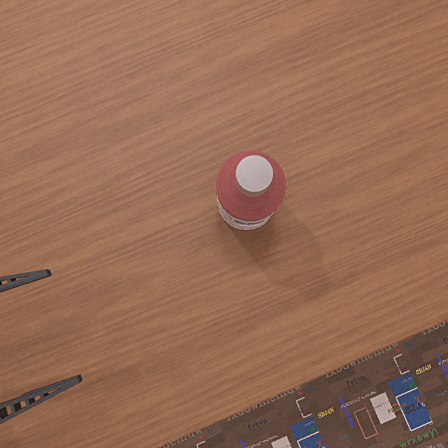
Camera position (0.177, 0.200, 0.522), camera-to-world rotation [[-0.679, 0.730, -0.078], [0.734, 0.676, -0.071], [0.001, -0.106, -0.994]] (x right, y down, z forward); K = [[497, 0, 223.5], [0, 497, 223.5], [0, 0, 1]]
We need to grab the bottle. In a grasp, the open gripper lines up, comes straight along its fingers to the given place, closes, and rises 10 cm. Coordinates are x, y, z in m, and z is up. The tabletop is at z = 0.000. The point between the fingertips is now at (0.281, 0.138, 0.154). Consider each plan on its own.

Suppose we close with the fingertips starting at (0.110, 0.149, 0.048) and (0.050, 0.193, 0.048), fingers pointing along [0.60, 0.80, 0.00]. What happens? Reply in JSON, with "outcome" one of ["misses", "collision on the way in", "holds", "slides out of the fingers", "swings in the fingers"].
{"outcome": "collision on the way in"}

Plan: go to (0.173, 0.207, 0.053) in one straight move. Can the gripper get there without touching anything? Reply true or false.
true

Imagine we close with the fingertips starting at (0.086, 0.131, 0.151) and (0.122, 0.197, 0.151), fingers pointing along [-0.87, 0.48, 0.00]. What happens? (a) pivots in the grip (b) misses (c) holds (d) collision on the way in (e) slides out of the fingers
c

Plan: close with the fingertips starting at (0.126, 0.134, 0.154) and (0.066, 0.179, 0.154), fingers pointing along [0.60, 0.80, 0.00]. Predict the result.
It slips out as the fingers close.

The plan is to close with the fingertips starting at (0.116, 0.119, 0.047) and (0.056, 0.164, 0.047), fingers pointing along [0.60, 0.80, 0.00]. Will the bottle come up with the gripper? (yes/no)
no

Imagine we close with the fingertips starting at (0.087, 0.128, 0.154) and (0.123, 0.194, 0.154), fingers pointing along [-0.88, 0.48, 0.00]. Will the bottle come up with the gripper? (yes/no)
yes

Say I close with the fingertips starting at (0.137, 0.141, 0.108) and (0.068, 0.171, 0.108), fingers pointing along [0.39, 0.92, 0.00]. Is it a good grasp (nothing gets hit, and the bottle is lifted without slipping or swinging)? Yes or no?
Yes

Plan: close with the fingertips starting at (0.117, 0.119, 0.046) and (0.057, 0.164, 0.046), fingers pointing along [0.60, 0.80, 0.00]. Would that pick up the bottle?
No

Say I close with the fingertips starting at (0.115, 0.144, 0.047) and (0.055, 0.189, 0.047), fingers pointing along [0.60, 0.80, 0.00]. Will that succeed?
No.

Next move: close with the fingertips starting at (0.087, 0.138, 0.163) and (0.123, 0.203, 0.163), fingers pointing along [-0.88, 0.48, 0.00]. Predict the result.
The fingers miss it, and close on air.

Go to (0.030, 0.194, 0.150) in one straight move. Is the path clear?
Yes.

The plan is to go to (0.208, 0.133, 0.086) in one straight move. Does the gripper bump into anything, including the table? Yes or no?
No
